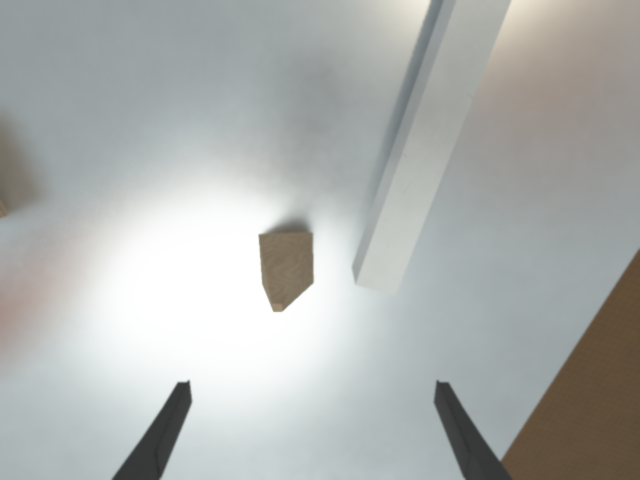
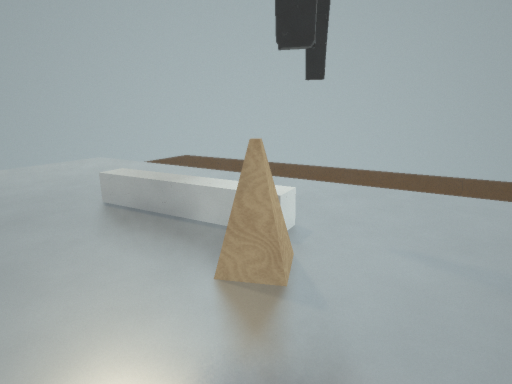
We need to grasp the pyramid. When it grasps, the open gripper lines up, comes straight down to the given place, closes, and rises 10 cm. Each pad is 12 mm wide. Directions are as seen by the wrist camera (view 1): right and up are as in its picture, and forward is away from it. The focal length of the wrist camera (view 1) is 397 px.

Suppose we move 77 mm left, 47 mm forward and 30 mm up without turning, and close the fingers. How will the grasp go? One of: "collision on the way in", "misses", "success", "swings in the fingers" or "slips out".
collision on the way in

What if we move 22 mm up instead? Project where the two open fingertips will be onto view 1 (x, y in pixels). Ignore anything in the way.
[191, 338] and [434, 339]

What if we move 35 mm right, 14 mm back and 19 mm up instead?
[270, 356] and [535, 356]

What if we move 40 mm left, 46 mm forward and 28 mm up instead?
[144, 306] and [336, 307]

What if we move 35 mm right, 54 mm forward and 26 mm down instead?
[284, 399] and [468, 400]

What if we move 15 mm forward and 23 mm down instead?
[201, 427] and [425, 427]

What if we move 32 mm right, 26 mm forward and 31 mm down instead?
[273, 433] and [484, 433]

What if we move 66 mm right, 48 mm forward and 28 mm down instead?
[340, 407] and [528, 407]

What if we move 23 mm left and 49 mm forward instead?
[179, 356] and [368, 357]
